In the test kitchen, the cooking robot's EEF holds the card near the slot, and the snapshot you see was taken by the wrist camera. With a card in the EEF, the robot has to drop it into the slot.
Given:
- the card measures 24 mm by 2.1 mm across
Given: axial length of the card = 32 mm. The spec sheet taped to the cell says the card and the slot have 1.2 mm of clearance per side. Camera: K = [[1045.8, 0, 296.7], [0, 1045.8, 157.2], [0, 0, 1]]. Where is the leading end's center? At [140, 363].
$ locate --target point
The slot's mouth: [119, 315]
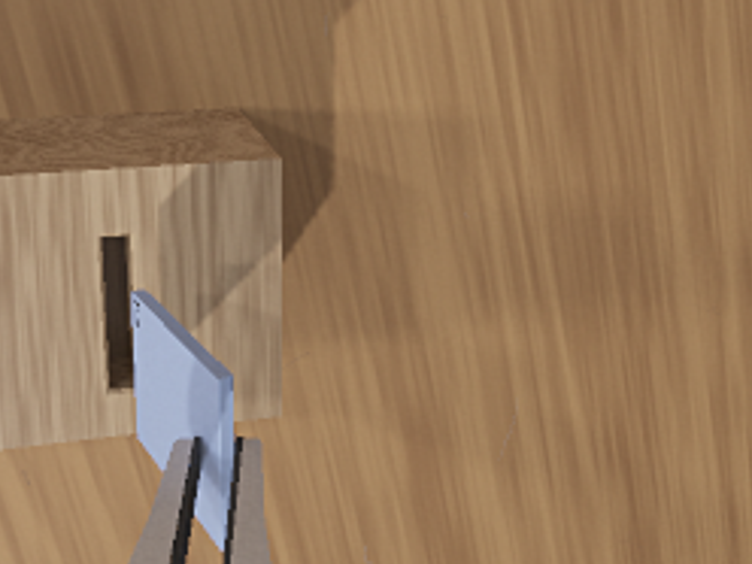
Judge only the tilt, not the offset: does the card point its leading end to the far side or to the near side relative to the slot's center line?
Near side

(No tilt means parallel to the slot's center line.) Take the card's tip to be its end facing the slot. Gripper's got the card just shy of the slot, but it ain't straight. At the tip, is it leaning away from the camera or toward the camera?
Toward

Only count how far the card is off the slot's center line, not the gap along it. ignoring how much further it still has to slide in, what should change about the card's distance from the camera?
make it closer

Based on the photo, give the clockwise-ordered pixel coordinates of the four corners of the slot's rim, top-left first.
[101, 238], [130, 236], [137, 388], [109, 391]

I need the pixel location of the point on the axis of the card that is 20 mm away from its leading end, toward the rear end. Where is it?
[191, 422]

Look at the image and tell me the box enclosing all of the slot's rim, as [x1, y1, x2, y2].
[101, 236, 137, 391]

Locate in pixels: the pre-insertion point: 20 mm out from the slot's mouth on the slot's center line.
[130, 370]

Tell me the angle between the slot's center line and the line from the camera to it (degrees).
23.3

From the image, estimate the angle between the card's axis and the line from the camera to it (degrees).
31.5

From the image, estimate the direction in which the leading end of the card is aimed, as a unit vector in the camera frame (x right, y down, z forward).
[-0.47, -0.23, 0.85]

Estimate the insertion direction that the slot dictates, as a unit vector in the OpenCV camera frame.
[-0.23, -0.25, 0.94]

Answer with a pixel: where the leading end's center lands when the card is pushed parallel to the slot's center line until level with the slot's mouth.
[133, 333]

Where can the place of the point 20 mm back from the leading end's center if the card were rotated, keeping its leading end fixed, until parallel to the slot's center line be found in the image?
[154, 429]
